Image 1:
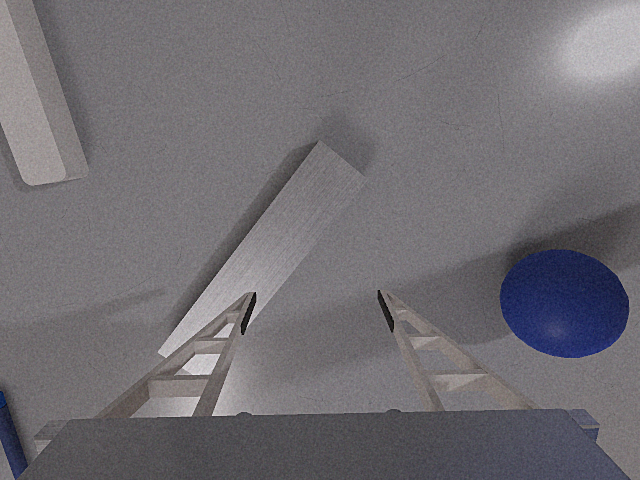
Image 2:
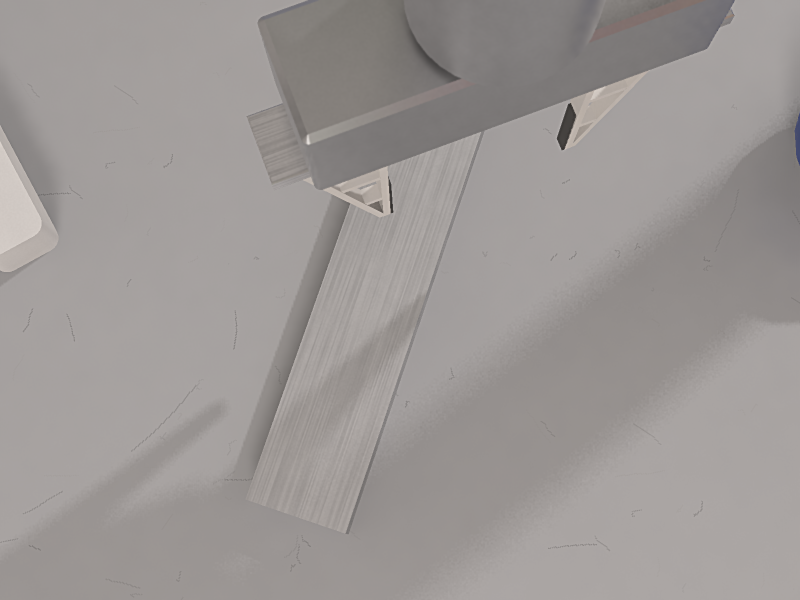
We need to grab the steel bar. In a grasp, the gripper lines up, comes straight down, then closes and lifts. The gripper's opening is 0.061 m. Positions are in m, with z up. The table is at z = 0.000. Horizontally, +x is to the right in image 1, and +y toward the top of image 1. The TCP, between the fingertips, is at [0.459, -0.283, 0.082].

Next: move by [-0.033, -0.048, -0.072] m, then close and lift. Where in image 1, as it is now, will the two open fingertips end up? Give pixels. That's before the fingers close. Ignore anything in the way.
[230, 316] and [313, 315]

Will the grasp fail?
Yes.
